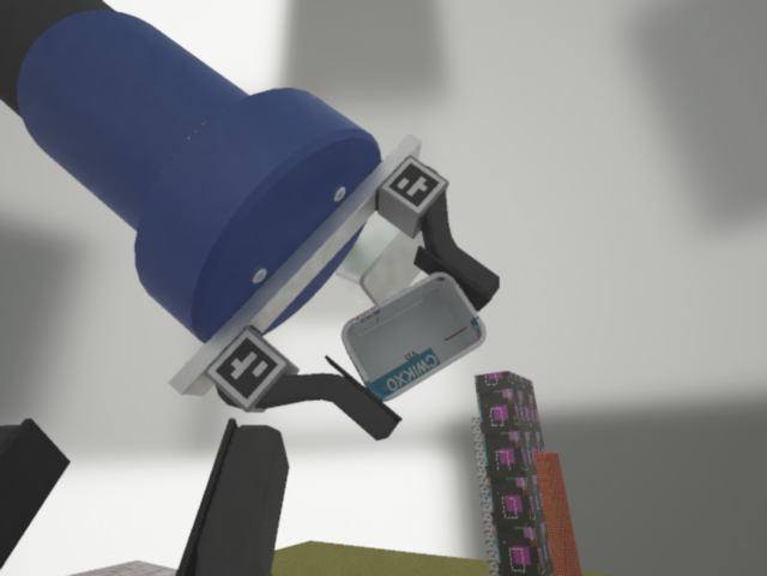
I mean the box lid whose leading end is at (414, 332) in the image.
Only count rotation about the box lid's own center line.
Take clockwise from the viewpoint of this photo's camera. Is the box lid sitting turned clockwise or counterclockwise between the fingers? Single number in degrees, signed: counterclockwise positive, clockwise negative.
-21
